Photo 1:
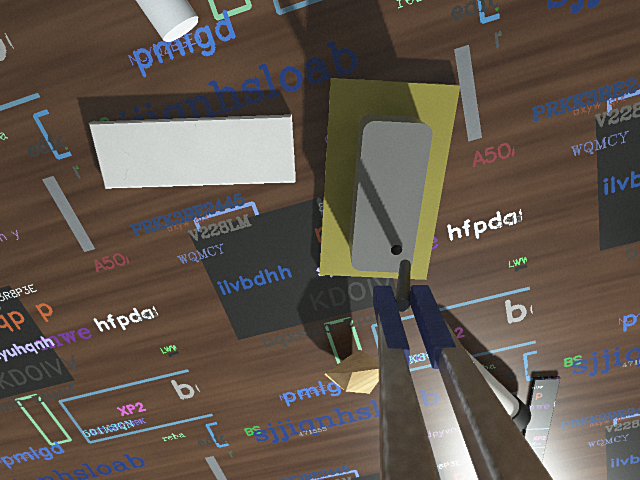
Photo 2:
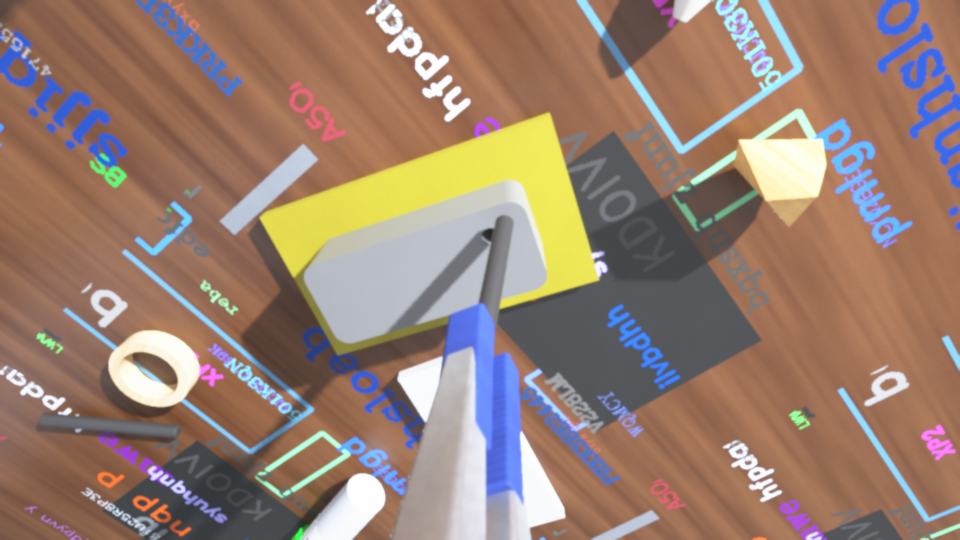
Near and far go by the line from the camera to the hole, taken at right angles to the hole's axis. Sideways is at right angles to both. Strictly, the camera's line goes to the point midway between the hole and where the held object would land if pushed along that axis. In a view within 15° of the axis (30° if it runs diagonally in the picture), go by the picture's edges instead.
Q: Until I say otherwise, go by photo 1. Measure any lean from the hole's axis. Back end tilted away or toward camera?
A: toward
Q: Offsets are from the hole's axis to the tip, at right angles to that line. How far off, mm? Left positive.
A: -1.4 mm
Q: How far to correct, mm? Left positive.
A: 1.4 mm
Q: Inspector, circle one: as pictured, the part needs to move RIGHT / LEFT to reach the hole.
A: Left
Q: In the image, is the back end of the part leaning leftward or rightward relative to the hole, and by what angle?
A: Leftward, 6°
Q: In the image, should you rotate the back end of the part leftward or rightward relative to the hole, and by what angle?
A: Rightward, 6°
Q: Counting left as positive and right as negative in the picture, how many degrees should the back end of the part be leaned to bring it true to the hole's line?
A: -6°
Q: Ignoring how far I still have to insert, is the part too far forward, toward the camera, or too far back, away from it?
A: It's too far back.
